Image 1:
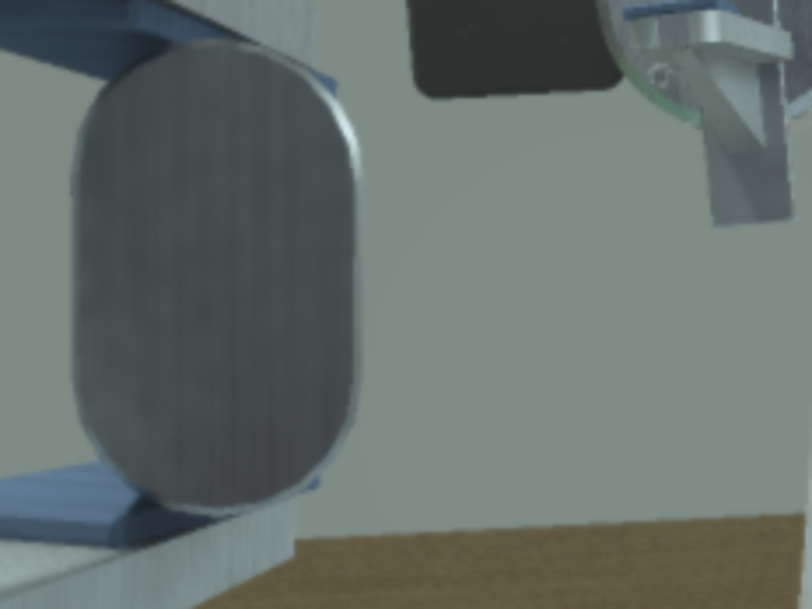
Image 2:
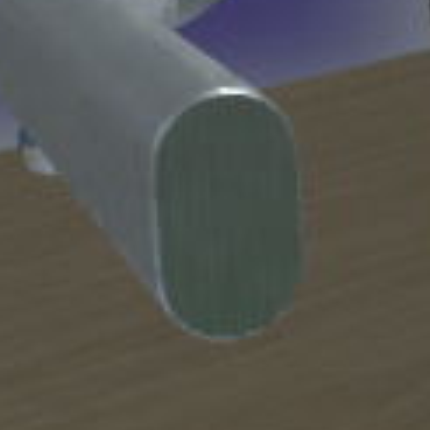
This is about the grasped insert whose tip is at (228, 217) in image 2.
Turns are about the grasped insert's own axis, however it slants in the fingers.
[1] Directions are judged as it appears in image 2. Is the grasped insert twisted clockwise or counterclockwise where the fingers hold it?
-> Clockwise

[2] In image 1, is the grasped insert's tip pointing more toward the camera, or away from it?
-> Away
